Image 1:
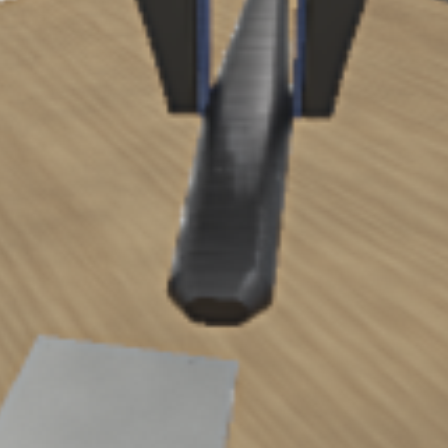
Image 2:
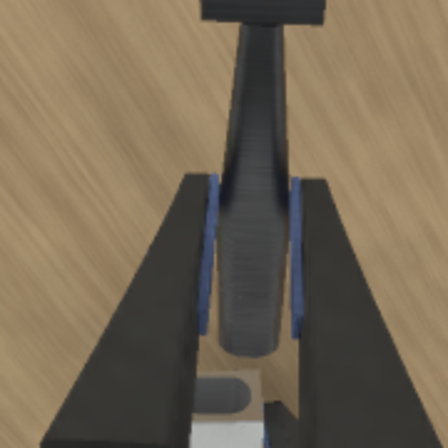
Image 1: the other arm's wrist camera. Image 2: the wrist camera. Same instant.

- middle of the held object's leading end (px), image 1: (216, 312)
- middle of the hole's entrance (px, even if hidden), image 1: (133, 409)
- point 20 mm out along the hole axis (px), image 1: (157, 335)
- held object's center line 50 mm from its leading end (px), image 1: (249, 108)
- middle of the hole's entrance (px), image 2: (215, 394)
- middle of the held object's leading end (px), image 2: (248, 348)
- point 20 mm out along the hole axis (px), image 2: (216, 335)
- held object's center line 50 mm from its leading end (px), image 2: (254, 210)
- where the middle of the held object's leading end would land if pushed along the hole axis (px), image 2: (246, 408)
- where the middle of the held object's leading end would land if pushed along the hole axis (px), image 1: (199, 386)
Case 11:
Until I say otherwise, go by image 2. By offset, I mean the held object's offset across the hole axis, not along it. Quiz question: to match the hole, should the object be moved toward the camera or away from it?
Away from it
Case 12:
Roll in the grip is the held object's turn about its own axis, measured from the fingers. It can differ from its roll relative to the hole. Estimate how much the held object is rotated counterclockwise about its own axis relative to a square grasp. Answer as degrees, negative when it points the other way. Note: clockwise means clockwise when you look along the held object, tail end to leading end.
0
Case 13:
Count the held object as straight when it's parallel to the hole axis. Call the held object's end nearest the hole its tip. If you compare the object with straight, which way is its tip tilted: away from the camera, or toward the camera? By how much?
Away from the camera, 16 degrees
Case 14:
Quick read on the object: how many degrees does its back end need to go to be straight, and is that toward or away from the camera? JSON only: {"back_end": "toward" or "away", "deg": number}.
{"back_end": "away", "deg": 16}
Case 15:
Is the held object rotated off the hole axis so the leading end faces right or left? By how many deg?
0°
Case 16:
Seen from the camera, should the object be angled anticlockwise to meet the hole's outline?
Yes
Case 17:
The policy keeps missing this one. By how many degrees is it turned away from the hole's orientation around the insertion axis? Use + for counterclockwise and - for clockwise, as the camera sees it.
-4°
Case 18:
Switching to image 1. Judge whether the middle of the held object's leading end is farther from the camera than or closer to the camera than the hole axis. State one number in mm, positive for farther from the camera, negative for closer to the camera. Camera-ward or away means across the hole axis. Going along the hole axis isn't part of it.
-5.6
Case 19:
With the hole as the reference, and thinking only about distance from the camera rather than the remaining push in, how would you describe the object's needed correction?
Further from the camera
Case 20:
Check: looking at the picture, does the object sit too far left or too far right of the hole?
Too far right
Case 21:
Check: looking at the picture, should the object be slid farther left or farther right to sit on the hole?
Farther left
